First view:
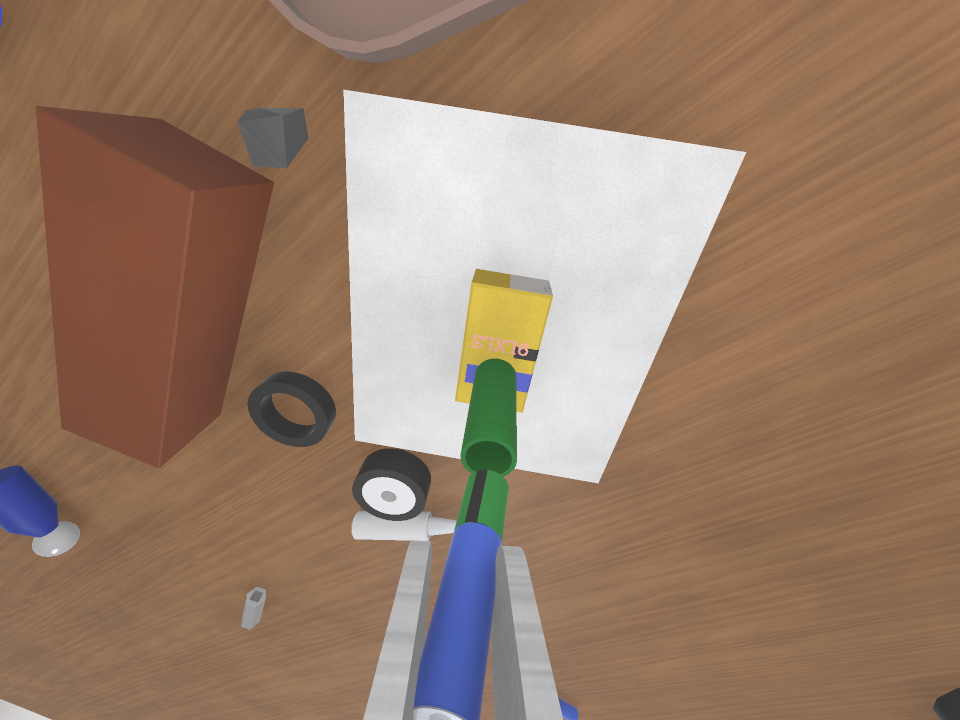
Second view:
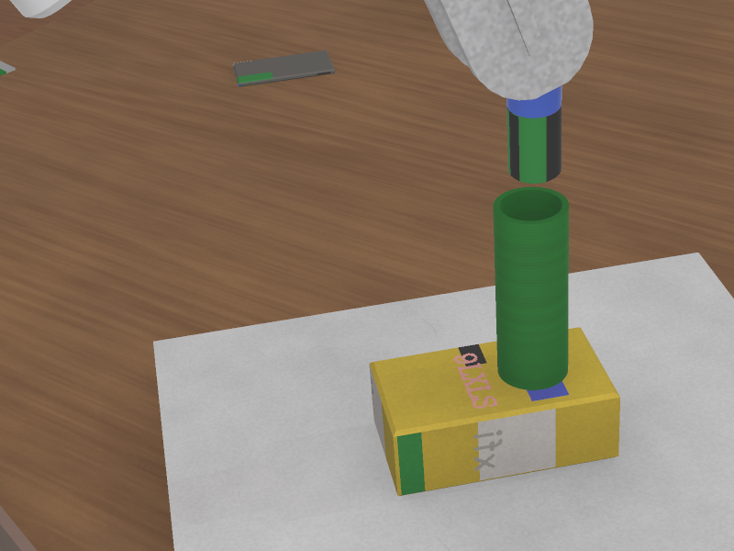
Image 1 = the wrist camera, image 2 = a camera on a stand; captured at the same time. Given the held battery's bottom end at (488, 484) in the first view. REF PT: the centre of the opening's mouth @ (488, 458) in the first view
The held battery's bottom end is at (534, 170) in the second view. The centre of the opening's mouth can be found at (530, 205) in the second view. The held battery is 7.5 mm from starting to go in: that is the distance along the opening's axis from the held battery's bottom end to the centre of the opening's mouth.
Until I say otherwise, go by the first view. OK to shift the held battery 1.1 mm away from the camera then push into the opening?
No. That move goes the wrong way. Tilt the held battery's rear end 5 deg right, pivoting on its tip. Shift the held battery 1.1 mm towards the camera. Then push it straight in.
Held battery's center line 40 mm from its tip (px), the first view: (448, 689)
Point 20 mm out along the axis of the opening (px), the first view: (482, 527)
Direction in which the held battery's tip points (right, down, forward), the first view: [0.18, -0.43, 0.88]
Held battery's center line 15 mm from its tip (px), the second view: (534, 104)
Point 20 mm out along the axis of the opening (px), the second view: (529, 114)
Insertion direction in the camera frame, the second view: [0.07, 0.84, 0.53]
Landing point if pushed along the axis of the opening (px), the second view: (535, 203)
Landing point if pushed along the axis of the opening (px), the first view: (489, 461)
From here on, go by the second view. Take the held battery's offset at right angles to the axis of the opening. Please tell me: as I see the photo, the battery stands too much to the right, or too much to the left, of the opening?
Too much to the right
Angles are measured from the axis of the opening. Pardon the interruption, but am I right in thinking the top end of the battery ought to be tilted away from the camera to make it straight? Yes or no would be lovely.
Yes
